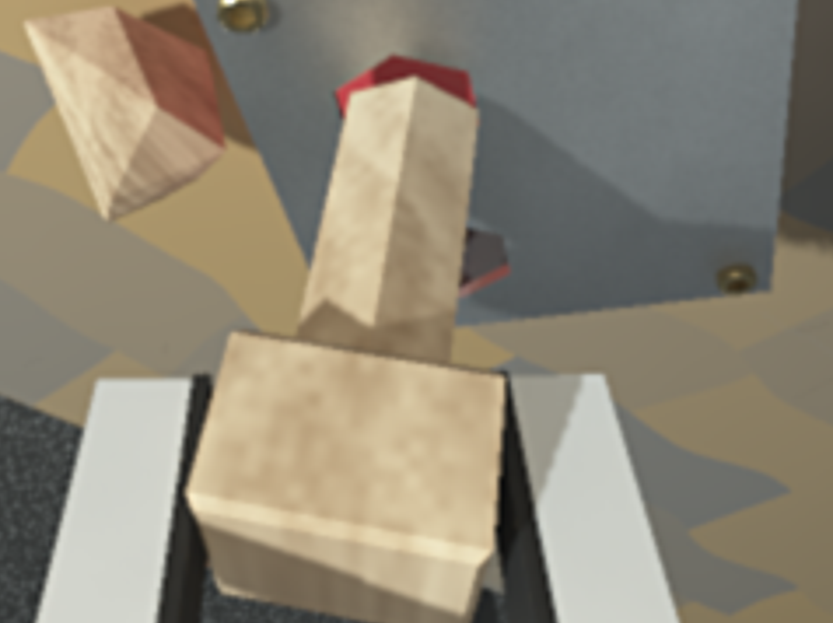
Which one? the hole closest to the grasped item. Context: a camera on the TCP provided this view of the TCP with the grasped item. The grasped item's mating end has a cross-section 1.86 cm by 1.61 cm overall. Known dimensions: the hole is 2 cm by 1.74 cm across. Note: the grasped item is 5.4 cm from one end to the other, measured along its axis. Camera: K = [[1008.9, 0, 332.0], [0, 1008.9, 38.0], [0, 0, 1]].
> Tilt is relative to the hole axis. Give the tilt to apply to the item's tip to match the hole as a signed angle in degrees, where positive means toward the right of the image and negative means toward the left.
-10°
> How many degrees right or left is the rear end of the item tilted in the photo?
10° left.
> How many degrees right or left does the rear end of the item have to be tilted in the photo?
10° right.
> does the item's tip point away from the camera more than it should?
no
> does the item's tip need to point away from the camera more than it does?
yes
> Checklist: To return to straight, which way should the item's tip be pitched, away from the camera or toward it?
The tip should be pitched 3° away from the camera.
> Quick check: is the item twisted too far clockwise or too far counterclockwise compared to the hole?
clockwise
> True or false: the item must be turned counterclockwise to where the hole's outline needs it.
True
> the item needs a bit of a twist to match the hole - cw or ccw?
ccw
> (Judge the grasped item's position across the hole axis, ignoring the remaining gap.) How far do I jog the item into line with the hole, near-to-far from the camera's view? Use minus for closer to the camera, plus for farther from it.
-1.1 mm
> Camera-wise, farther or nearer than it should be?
Farther
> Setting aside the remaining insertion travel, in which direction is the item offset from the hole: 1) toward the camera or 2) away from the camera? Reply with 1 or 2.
2
